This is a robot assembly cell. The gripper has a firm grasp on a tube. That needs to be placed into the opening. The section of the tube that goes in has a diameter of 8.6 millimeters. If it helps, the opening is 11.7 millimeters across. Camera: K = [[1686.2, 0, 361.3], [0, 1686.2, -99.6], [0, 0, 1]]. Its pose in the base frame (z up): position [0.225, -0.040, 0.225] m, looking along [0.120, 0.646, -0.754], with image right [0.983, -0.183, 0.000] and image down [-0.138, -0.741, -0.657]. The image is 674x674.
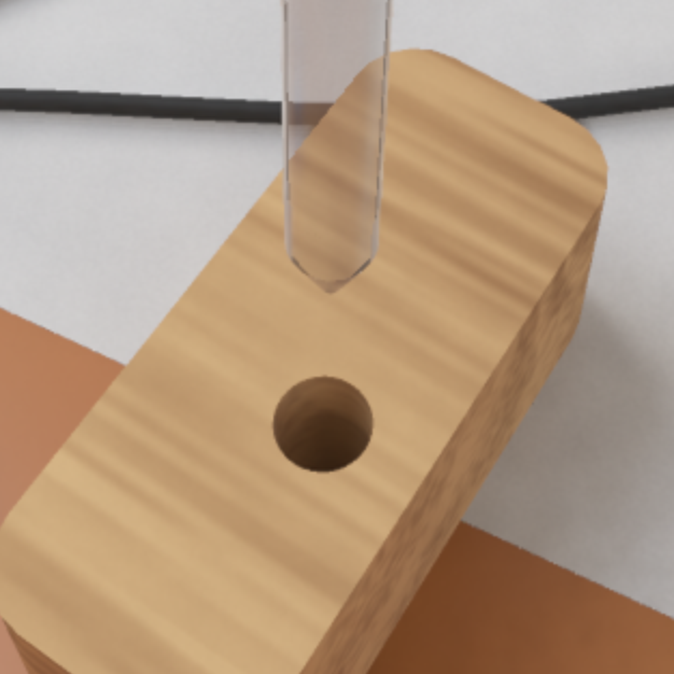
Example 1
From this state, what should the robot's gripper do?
Swing the tube's back end 2° closer to the camera, pivoting on its lower end. Shift the tube 1.3 mm left and 6.0 mm farther from the camera. Then guide it straight in.
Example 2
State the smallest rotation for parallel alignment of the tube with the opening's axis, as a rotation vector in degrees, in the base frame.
[2, -2, 0]
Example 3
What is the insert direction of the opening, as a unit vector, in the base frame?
[0.00, 0.00, -1.00]
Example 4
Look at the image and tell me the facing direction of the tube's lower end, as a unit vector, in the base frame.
[-0.03, -0.03, -1.00]
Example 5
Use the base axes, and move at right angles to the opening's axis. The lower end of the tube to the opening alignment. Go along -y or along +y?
+y
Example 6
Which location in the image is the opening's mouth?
(323, 423)
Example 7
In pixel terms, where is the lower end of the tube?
(330, 283)
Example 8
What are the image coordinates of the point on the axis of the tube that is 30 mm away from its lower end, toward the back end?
(334, 90)
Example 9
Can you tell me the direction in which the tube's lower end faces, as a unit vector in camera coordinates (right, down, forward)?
[-0.02, 0.69, 0.73]
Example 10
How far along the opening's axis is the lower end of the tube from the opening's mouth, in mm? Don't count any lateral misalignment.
44.6 mm
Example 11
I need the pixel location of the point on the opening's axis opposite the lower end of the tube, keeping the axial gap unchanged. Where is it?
(315, 227)
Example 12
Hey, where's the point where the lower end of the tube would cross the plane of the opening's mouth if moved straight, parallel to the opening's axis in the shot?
(336, 473)
